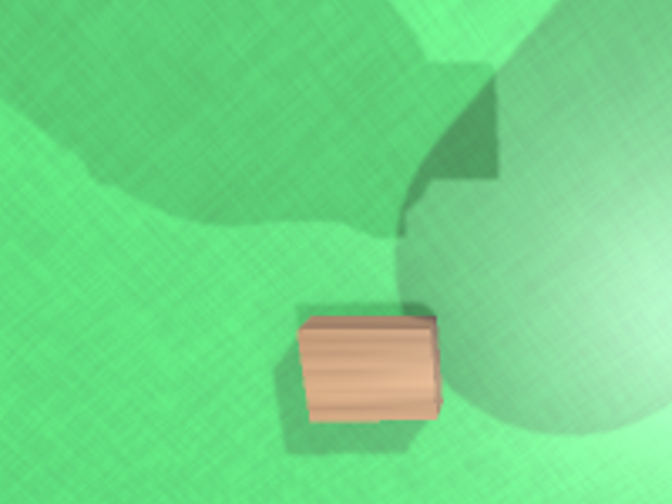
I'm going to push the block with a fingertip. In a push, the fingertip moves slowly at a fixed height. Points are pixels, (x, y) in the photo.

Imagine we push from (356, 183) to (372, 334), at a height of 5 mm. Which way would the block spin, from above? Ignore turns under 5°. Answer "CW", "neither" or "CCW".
neither
